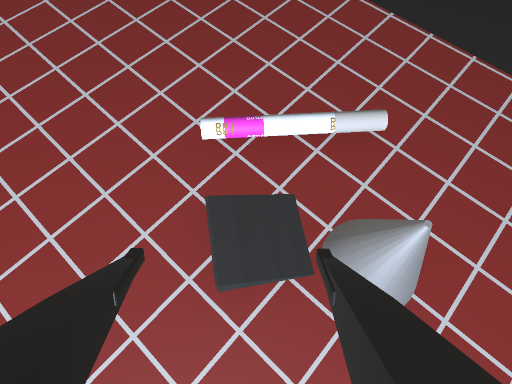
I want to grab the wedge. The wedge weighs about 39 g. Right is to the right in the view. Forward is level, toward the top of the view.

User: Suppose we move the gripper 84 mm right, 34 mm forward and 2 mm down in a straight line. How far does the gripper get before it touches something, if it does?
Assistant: About 31 mm
